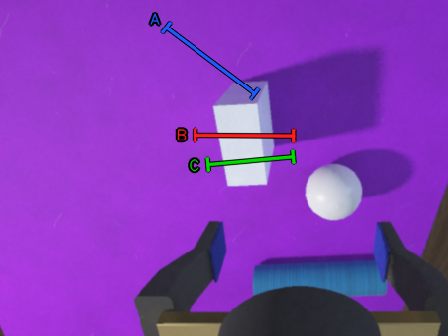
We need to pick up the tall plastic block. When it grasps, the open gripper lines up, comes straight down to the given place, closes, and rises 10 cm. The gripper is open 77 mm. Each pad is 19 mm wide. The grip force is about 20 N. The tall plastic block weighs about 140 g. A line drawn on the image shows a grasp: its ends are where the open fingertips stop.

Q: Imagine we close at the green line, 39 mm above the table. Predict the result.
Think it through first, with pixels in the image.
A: Open fingertips: (208, 164) and (293, 156)
Way in: clear.
The fingers overlap it by 38 mm from their tips.
Width at the pads: 31 mm
Once gripped, the pads press on it head-on.
Weight: about 140 g
Center of mass: (248, 129), 29 mm horizontally from the middle of where it's gripped
The pads can hold that.
Answer: It's held firmly, and lifts cleanly.
